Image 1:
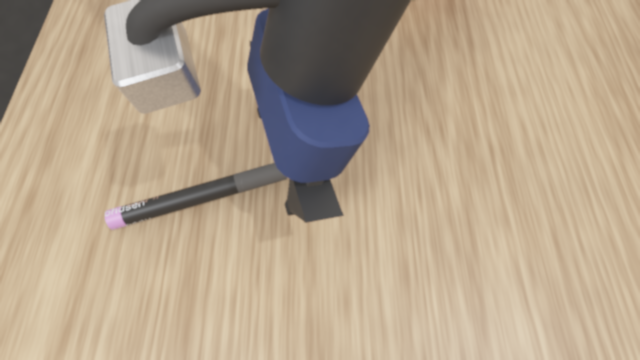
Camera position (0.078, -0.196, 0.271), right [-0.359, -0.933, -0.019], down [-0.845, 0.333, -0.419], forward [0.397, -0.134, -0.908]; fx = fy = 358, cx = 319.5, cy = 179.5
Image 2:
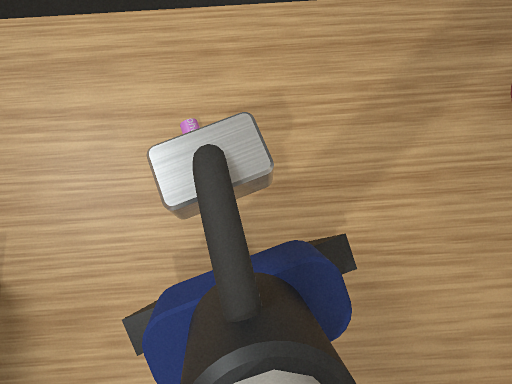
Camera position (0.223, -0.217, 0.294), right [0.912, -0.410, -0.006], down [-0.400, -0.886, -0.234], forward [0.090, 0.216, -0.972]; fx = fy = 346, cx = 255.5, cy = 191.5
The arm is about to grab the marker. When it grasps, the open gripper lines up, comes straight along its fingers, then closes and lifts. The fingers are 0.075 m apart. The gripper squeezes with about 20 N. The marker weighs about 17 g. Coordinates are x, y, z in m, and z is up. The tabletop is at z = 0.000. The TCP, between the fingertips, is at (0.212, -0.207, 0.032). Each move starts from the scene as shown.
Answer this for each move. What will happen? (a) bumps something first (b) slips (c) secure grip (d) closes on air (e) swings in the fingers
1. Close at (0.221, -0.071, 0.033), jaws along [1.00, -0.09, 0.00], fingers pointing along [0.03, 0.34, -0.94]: d
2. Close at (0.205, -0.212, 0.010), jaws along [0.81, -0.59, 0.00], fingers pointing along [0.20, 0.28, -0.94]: b
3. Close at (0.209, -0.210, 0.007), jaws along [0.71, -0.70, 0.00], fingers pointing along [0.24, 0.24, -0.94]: b
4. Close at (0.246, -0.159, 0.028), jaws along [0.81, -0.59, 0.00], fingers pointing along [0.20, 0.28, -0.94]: d
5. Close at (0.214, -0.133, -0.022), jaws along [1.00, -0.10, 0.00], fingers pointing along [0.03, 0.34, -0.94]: a
